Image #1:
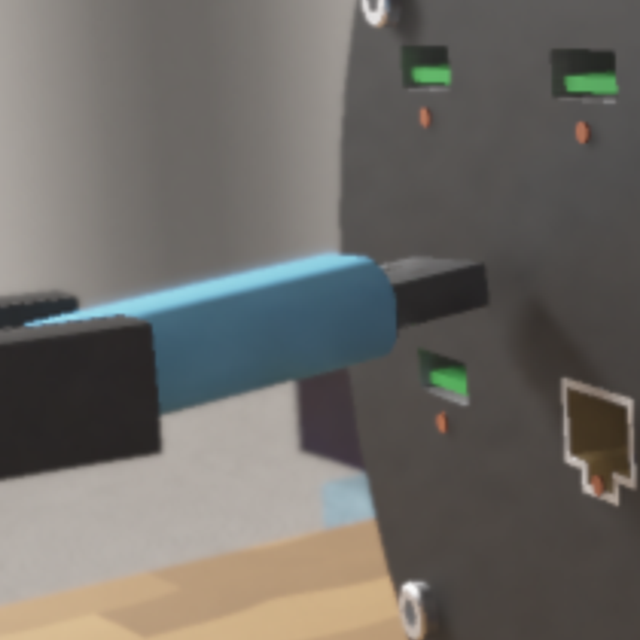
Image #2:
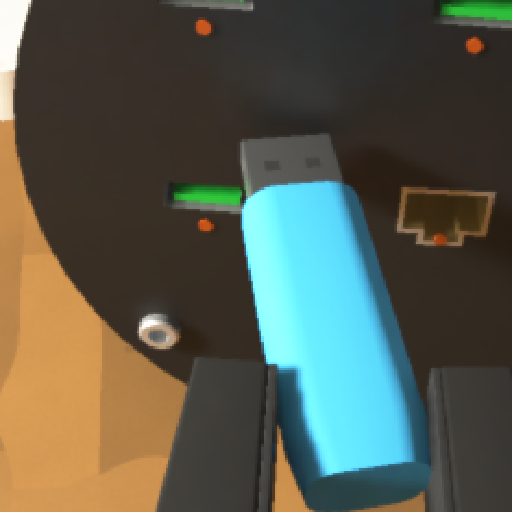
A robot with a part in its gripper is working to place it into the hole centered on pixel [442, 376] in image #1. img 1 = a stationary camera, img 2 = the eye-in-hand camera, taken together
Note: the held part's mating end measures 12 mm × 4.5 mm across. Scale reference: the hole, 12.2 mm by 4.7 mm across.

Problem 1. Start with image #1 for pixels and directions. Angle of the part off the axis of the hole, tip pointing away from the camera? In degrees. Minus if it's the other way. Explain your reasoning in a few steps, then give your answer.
If it were straight, the part would be seen about 65° from end-on
It's seen about 55° from end-on
Its back end leans 65 - 55 = 10° toward the camera, so its tip points away from the camera
=> 10

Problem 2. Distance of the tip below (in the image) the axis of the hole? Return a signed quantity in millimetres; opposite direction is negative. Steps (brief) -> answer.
Tip at (453, 280), hole at (442, 376)
Gap along the axis ≈ 3.3 mm
Pushed straight in, it lands at (481, 276)
Its miss has a component of 93.0 px up in the image
Scale that way ≈ 9.44 px/mm
Offset = 93.0 / 9.44 = 9.9 mm
=> -9.9

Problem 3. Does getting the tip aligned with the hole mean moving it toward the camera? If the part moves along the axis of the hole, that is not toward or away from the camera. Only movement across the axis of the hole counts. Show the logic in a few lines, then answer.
Image #1: tip at (453, 280), hole at (442, 376)
Image #2: tip at (285, 148), hole at (205, 197)
Let g be the gap along the axis, d the offset away from image #1's camera, and s the offset downward in image #1
s ≈ -9.9 mm
In image #1 it looks -2.5 mm out along the axis: 0.91 g + 0.41 d + 0.01 s = -2.5
In image #2 it looks 9.2 mm across the axis (right is positive): -0.94 d + 0.34 s = 9.2
Solving: g = 3.4 mm, d = -13.4 mm
=> no

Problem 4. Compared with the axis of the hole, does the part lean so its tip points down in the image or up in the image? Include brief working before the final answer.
Tip at (453, 280)
30 mm back along its center line: (203, 342)
If it were straight, that would be at (174, 315)
The difference has a component of 31.7 px down in the image
At about 10.38 px/mm, that's 31.7 / 10.38 = 3.1 mm
Its back end leans asin(3.1 / 30) = 6° that way, so its tip points up in the image
=> up
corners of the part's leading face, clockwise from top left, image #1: (416, 256), (486, 261), (491, 305), (421, 298)
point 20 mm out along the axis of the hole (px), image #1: (270, 400)
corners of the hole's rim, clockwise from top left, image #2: (163, 181), (247, 187), (247, 213), (164, 206)
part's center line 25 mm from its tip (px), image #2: (318, 289)
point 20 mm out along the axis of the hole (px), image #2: (187, 296)
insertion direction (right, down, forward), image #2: [-0.02, -0.53, 0.85]
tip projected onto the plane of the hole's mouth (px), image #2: (286, 134)
